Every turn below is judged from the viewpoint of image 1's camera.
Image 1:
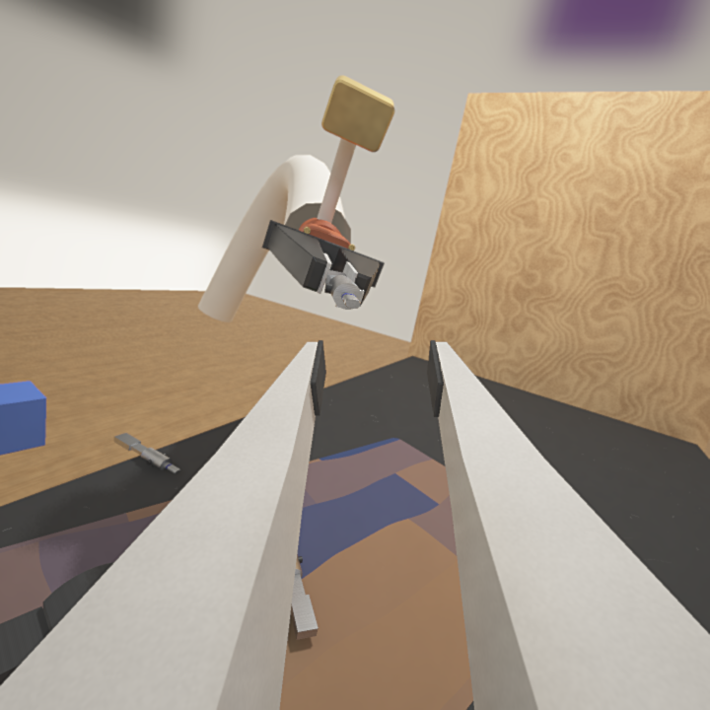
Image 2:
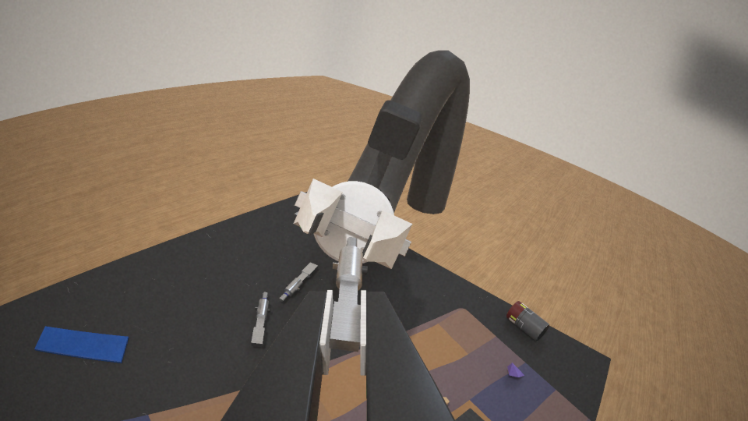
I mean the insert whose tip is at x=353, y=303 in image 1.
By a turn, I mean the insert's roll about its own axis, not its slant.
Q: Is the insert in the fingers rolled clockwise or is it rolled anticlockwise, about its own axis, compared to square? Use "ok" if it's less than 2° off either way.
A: Anticlockwise
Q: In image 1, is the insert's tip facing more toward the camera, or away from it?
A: Toward
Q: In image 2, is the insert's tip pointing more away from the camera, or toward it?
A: Away
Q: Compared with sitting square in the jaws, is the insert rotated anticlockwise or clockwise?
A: Anticlockwise
